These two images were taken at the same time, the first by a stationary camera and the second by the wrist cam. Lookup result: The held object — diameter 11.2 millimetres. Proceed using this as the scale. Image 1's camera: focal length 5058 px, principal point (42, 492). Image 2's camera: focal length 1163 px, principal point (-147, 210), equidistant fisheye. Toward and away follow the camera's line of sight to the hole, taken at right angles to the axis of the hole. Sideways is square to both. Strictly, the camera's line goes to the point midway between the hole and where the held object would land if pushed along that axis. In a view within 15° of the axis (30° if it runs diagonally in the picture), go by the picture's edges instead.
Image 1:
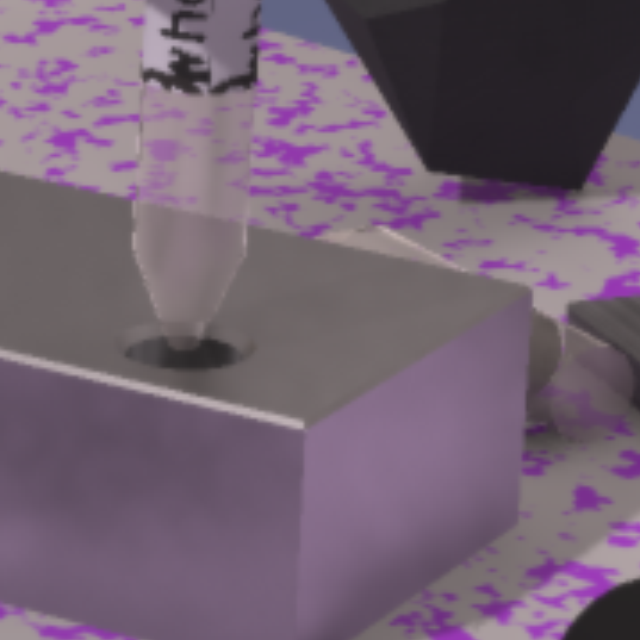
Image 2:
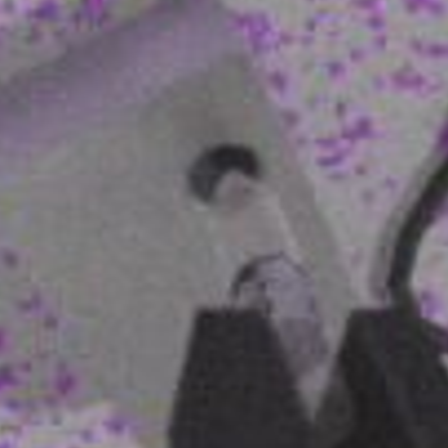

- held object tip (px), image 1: (183, 346)
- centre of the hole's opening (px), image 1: (184, 345)
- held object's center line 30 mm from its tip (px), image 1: (200, 56)
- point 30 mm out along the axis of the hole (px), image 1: (195, 57)
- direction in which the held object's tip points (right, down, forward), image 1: [-0.05, 0.94, 0.35]
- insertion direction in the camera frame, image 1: [-0.03, 0.93, 0.37]
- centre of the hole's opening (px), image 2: (227, 181)
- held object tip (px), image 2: (231, 177)
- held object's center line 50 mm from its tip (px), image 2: (302, 395)
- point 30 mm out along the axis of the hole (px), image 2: (273, 296)
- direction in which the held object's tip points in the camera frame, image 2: [0.08, -0.56, 0.82]
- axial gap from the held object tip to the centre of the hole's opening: 0.2 mm
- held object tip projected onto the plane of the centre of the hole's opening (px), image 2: (231, 177)
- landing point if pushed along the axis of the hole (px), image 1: (182, 348)
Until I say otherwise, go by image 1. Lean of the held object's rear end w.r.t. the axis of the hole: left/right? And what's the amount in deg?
right, 1 degree
